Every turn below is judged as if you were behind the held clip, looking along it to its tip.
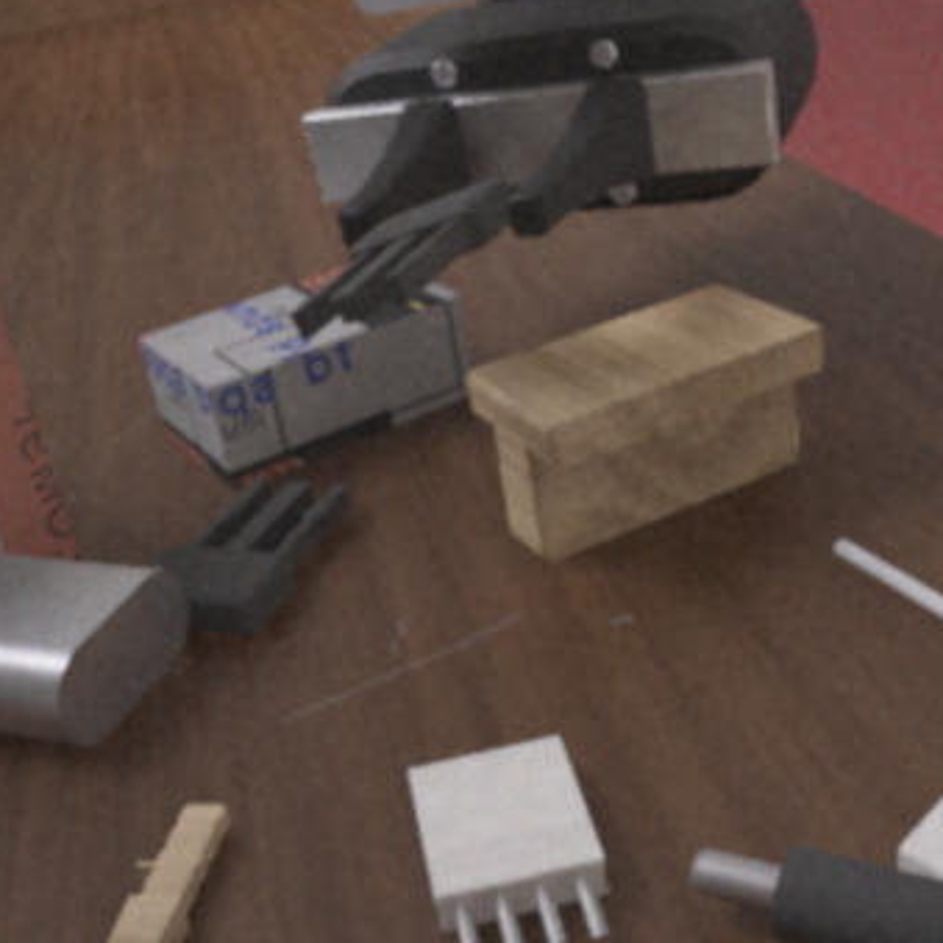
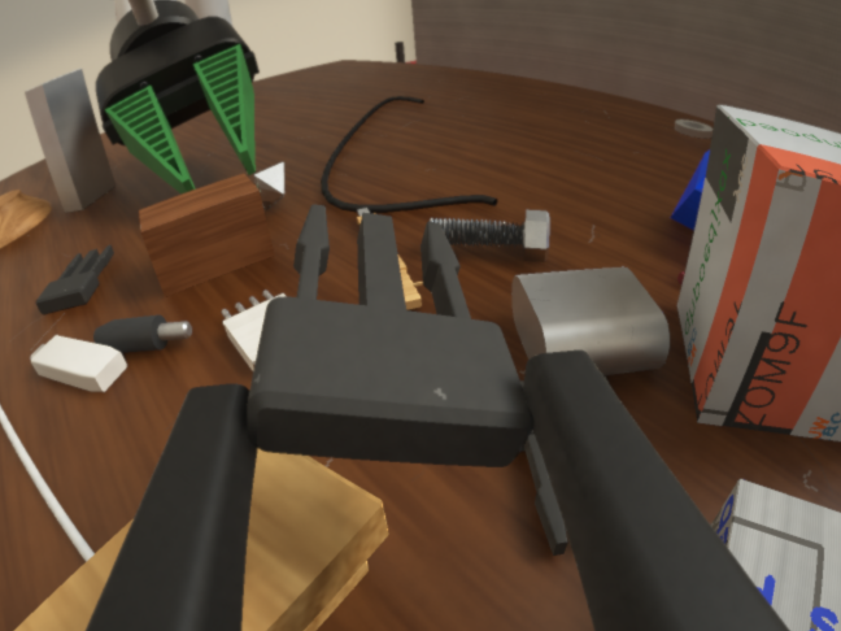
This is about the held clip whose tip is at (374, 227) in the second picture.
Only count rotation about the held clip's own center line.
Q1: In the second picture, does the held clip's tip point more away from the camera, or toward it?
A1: away
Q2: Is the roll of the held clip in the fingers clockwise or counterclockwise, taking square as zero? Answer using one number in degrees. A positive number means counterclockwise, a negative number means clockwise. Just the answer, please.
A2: -15
